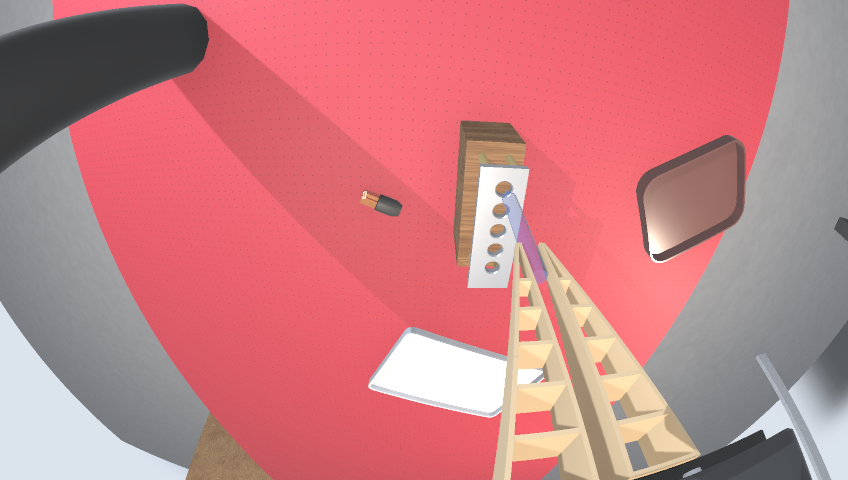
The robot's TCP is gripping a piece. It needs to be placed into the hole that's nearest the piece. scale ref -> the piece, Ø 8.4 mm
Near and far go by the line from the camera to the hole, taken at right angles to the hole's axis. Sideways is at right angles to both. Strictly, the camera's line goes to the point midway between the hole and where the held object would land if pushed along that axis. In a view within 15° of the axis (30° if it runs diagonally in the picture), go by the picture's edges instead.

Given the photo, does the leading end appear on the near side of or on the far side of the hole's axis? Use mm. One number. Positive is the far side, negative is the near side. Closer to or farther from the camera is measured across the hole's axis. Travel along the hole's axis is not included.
-3
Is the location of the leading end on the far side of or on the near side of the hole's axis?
Near side
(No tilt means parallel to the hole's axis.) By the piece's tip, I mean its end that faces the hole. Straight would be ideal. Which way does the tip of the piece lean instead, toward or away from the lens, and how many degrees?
Toward the lens, 2.6°
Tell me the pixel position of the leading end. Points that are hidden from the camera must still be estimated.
(506, 192)
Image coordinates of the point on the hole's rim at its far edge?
(506, 196)
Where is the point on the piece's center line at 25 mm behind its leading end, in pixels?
(515, 215)
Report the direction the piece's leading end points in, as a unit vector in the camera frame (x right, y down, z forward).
[-0.01, -0.60, 0.80]
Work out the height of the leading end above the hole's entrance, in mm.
11 mm
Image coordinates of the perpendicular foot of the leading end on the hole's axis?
(507, 197)
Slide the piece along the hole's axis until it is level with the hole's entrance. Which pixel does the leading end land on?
(503, 184)
